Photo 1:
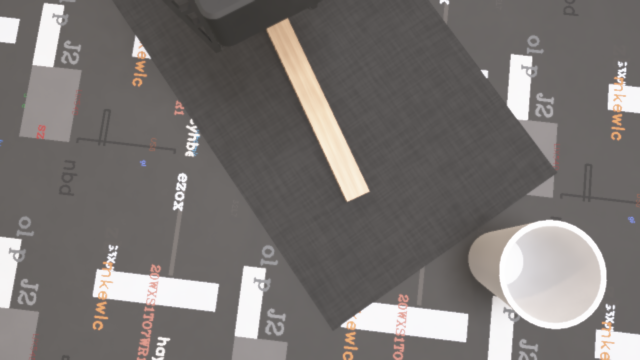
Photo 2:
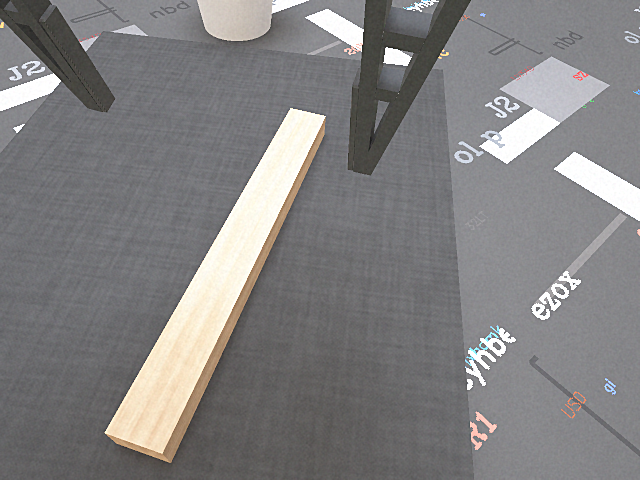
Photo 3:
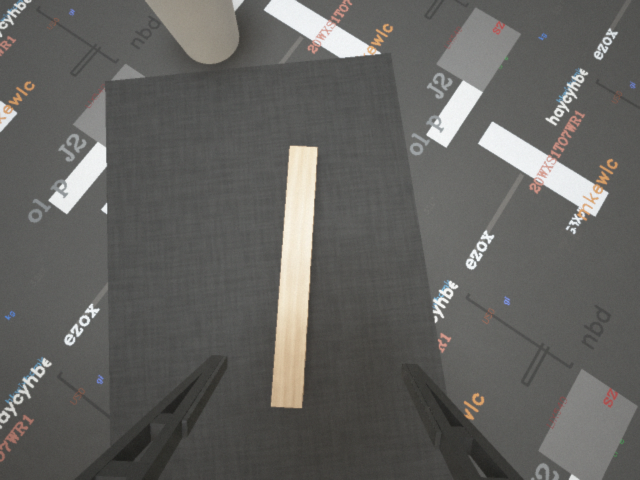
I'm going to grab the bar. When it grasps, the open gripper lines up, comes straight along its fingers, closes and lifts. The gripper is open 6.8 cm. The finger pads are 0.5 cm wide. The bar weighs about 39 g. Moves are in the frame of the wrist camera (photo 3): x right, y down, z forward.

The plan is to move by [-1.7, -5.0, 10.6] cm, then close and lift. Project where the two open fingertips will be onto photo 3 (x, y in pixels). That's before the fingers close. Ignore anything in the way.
[255, 237] and [338, 241]

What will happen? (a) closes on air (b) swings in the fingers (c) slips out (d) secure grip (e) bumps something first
d
